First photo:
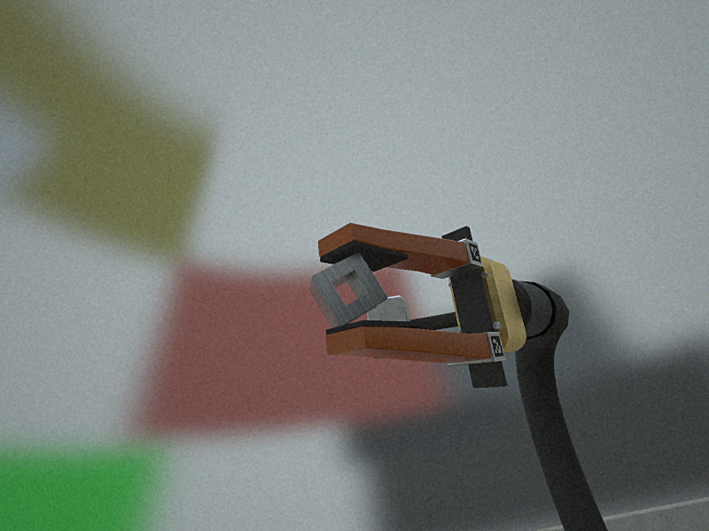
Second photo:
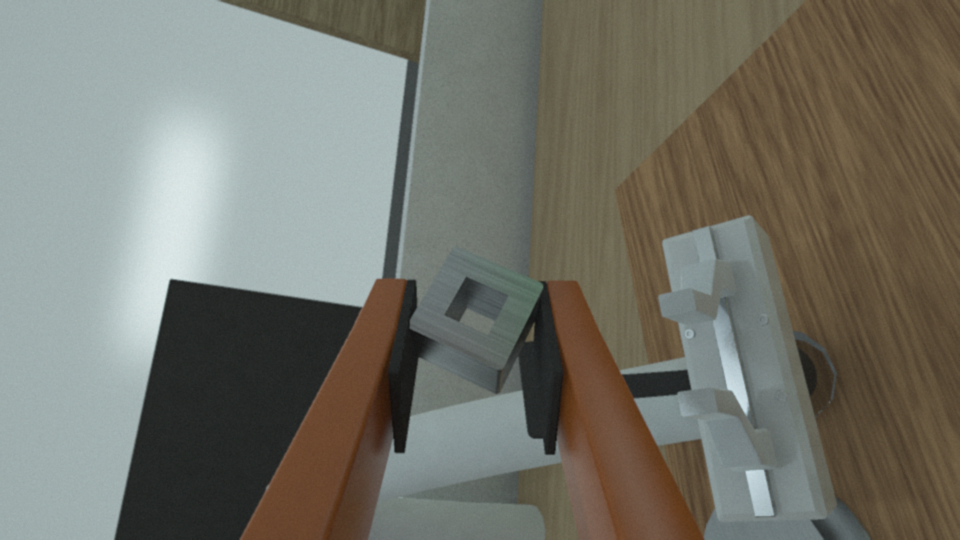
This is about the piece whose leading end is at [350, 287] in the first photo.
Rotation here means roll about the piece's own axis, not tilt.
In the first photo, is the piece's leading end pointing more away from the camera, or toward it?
Toward
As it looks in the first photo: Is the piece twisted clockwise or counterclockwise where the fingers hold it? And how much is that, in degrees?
Counterclockwise, 25.7°
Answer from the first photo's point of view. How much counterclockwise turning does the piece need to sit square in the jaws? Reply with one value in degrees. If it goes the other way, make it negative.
-25.7
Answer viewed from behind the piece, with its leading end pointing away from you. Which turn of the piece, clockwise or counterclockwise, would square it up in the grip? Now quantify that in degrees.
Counterclockwise, 25.7°
